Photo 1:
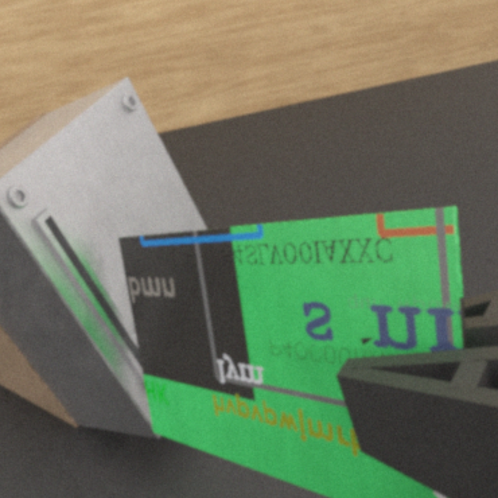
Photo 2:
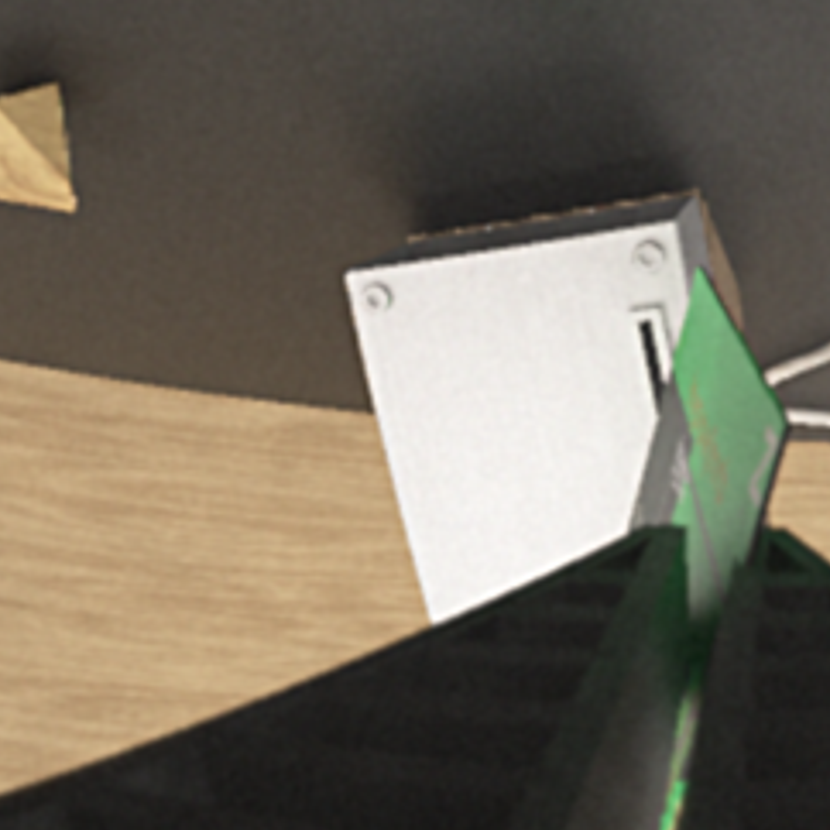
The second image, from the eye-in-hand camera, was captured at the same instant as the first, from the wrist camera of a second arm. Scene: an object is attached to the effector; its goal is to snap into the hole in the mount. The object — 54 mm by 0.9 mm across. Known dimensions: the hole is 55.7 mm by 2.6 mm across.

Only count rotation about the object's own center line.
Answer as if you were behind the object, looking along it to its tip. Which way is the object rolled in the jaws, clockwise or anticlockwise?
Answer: Clockwise
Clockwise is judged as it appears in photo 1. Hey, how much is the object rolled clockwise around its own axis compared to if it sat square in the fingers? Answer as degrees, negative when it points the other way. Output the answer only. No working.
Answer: 16
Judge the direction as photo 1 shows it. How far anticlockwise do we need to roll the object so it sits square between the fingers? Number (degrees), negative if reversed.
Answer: 16
